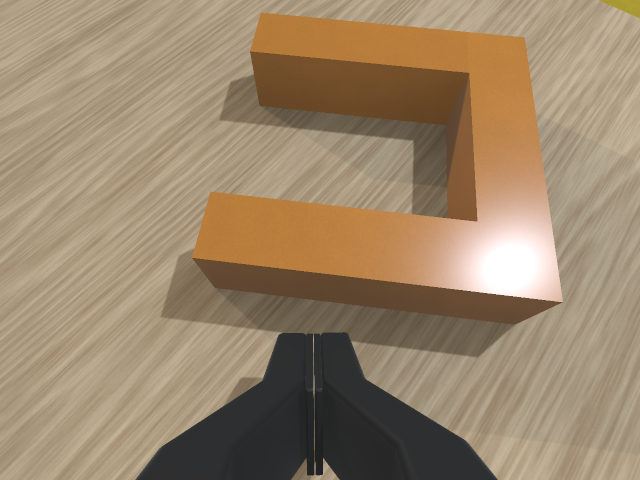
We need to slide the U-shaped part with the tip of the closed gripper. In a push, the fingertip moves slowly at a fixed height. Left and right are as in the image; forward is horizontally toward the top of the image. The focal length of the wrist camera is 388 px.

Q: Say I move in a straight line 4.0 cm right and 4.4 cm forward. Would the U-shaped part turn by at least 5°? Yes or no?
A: Yes

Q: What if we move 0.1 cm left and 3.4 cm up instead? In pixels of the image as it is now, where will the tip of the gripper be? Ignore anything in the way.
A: (308, 349)

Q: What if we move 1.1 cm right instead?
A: (354, 370)

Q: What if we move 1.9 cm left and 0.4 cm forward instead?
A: (244, 355)
